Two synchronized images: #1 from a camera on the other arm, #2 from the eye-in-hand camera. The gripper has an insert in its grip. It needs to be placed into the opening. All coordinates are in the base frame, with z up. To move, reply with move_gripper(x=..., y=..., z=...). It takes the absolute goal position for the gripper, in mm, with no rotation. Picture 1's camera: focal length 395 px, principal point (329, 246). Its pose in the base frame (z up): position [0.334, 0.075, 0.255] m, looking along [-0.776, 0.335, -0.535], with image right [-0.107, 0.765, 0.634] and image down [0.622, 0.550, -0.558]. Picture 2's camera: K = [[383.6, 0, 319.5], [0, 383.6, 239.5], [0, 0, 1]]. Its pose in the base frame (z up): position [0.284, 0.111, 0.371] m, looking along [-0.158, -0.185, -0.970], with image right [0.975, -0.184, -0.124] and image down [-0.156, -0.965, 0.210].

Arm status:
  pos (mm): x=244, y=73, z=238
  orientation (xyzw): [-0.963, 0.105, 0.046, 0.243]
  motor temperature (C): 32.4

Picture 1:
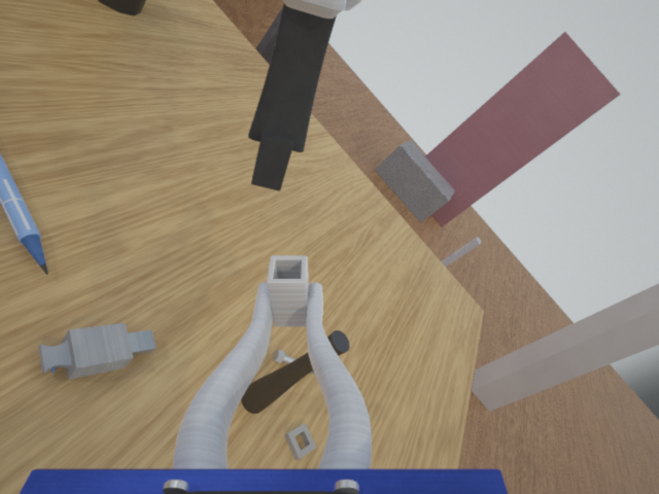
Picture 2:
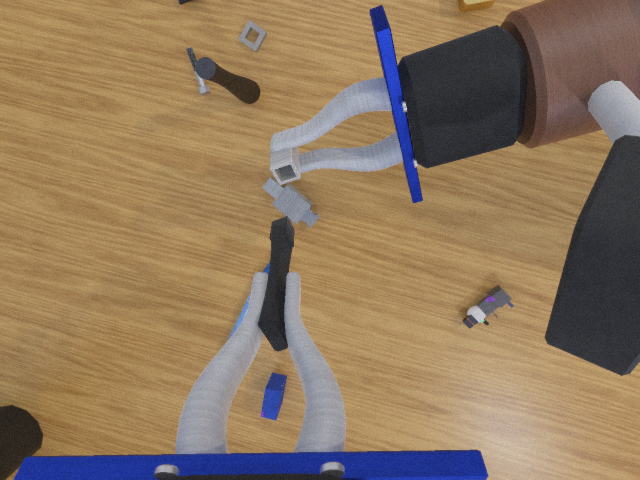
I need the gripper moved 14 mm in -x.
move_gripper(x=230, y=73, z=238)
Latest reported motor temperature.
32.4 C
